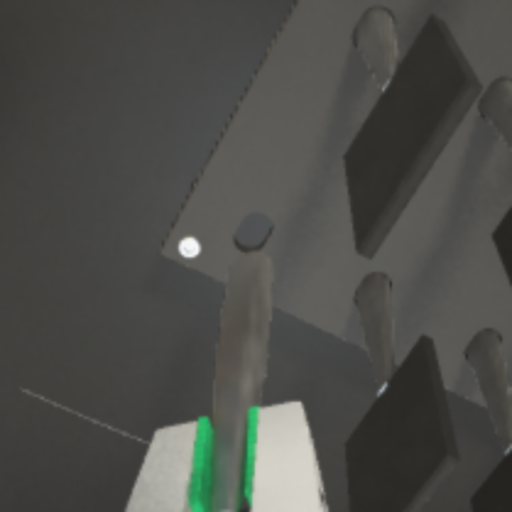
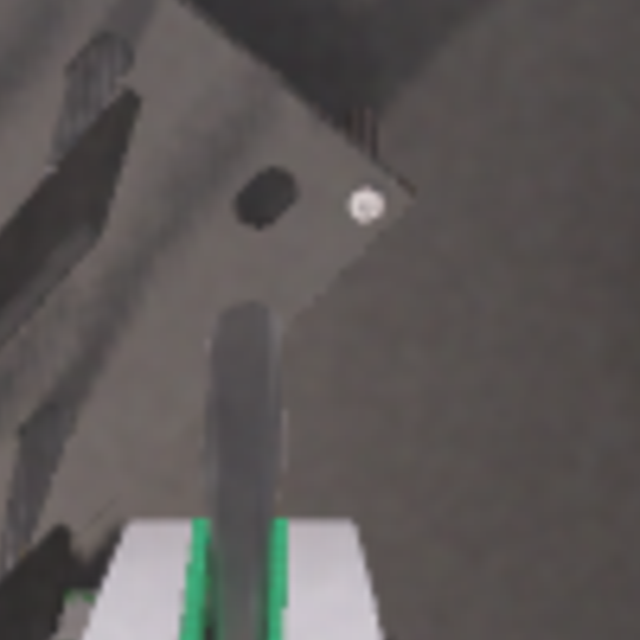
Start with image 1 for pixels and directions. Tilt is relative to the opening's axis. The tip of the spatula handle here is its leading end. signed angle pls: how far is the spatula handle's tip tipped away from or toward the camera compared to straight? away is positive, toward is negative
-2.1°
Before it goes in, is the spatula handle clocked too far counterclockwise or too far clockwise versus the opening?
clockwise
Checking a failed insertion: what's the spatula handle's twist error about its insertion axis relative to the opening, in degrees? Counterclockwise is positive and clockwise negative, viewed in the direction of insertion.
-35.9°
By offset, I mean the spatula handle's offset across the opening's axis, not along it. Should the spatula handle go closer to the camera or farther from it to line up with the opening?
Farther
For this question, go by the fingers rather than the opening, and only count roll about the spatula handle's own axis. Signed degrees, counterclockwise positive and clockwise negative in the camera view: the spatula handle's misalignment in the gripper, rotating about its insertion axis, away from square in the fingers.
12.0°
